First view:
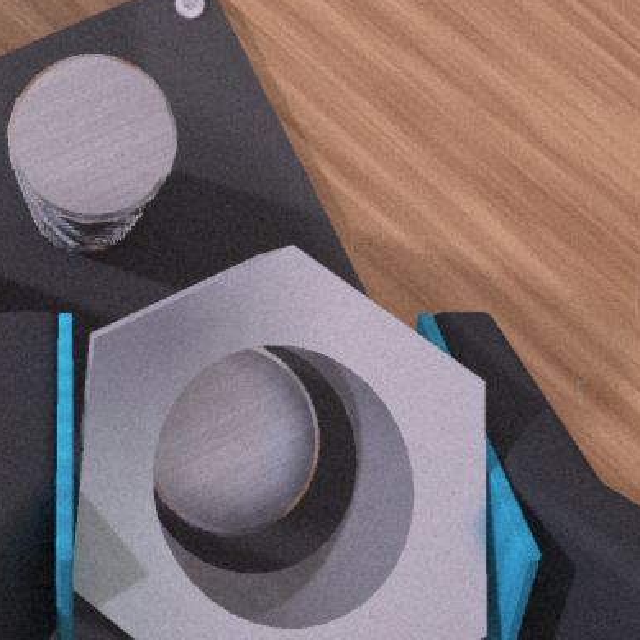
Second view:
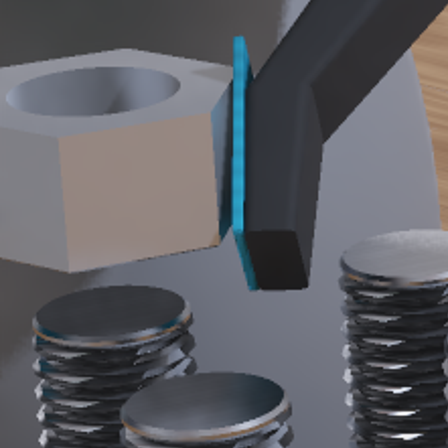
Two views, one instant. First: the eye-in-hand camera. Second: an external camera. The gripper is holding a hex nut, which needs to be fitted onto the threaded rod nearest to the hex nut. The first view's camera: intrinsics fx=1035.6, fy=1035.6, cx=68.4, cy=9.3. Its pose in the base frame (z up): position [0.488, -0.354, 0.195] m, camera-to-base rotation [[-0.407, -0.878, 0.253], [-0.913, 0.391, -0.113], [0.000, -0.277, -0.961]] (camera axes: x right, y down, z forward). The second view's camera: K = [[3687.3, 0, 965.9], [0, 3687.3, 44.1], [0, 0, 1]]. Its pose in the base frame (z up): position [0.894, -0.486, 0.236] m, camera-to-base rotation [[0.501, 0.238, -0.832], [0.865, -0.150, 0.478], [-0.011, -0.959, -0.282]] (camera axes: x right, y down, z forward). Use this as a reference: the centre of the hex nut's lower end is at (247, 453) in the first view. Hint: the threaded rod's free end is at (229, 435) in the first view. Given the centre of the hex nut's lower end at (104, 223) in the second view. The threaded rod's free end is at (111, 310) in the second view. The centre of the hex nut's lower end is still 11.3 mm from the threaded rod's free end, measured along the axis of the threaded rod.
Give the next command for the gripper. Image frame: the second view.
It's lined up and straight, so slide it straight on.
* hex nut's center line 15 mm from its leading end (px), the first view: (278, 477)
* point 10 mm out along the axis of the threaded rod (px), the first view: (245, 447)
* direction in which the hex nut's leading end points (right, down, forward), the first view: [0.00, 0.28, 0.96]
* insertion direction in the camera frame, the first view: [0.00, 0.28, 0.96]
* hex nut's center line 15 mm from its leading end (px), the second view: (95, 106)
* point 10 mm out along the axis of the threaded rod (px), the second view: (105, 234)
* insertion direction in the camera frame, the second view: [0.01, 0.96, 0.28]
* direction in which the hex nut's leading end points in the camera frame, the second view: [0.01, 0.96, 0.28]
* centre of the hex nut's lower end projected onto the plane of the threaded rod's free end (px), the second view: (111, 309)
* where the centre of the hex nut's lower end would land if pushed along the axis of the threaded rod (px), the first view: (230, 438)
